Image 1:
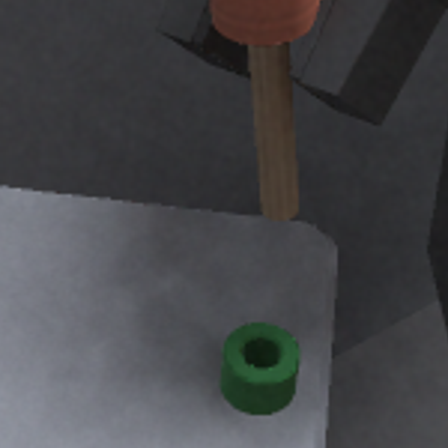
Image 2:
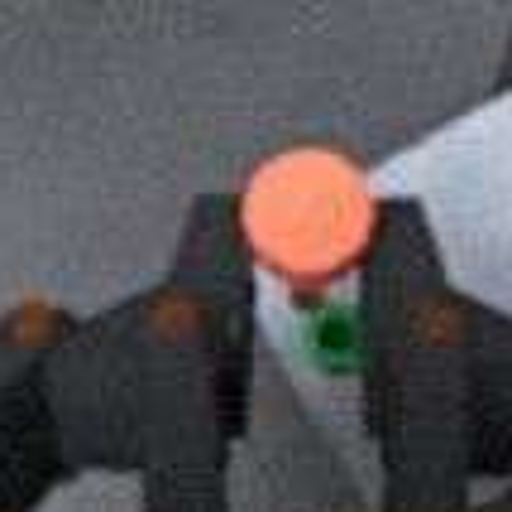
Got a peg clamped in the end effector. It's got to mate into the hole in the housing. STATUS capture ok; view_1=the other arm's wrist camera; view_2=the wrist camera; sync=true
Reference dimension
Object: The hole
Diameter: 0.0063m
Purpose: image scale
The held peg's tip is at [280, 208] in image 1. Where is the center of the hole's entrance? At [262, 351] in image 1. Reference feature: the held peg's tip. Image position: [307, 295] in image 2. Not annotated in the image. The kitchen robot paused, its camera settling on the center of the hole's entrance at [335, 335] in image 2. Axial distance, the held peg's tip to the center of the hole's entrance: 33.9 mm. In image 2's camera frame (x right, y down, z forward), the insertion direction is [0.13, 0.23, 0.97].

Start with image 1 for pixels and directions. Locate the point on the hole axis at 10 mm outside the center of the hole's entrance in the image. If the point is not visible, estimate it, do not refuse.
[267, 312]

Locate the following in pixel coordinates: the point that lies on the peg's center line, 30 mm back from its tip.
[268, 40]

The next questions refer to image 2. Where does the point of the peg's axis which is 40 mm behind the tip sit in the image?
[308, 216]

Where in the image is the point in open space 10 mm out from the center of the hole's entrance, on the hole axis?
[328, 324]

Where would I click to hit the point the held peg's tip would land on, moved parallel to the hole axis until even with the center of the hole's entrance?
[335, 334]

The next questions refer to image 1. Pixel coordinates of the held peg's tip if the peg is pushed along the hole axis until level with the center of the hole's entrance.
[261, 351]

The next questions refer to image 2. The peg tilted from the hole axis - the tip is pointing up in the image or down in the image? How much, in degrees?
down, 1 degree

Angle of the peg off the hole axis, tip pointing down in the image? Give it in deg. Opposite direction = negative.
1
